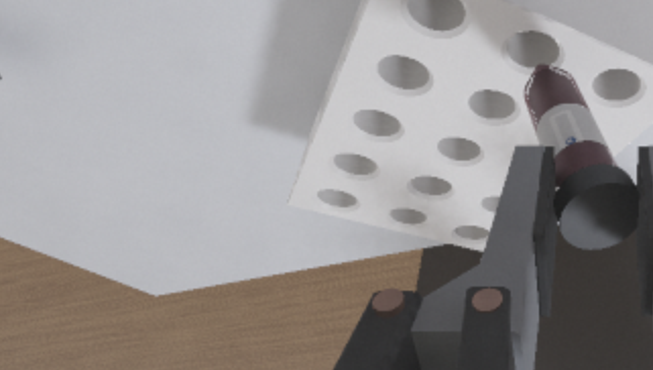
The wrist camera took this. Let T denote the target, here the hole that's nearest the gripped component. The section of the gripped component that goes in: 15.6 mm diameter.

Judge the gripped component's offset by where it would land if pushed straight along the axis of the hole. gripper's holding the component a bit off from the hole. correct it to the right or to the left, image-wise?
to the left
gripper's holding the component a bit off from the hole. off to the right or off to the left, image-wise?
to the right
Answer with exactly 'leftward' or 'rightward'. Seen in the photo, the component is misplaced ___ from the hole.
rightward
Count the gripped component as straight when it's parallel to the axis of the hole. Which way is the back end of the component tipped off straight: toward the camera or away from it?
The back end is tipped toward the camera.
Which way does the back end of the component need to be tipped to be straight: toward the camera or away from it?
The back end needs to be tipped away from the camera.
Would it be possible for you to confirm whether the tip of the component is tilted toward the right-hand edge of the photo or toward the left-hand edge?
It is tilted toward the left-hand edge.
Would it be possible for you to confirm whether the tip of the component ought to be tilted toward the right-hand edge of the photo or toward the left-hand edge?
It ought to be tilted toward the right-hand edge.
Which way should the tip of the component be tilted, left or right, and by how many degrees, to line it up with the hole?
Right, 12 degrees
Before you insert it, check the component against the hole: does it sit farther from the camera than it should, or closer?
Farther
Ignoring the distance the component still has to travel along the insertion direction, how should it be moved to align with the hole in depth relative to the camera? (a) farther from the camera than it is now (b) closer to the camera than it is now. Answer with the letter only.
b
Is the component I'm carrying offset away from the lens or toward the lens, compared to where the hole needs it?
It's offset away from the lens.
